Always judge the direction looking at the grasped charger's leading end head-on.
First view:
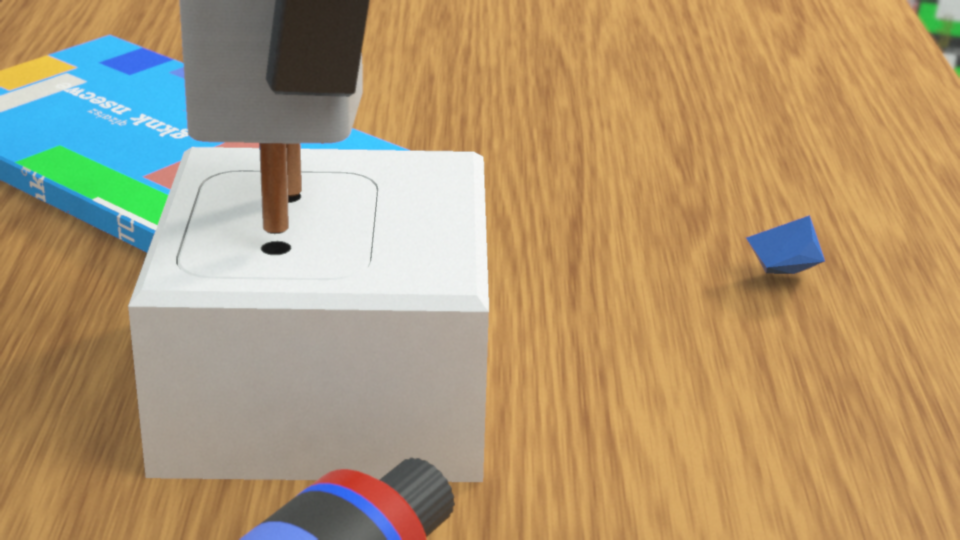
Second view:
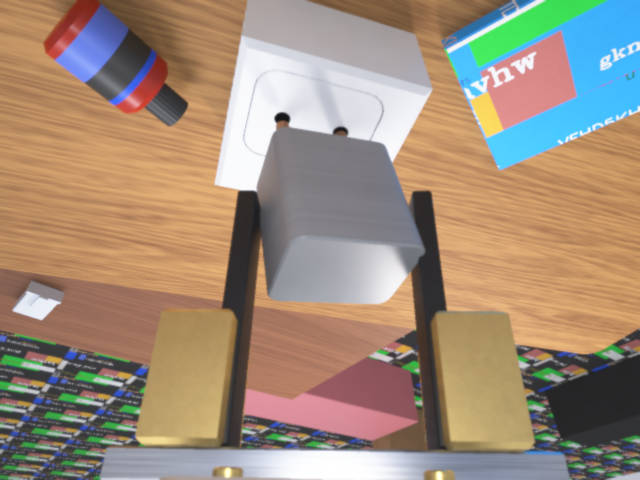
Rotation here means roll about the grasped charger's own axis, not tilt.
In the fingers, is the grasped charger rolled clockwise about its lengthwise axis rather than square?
no

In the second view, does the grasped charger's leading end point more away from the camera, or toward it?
away

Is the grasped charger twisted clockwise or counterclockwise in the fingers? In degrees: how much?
counterclockwise, 19.7 degrees
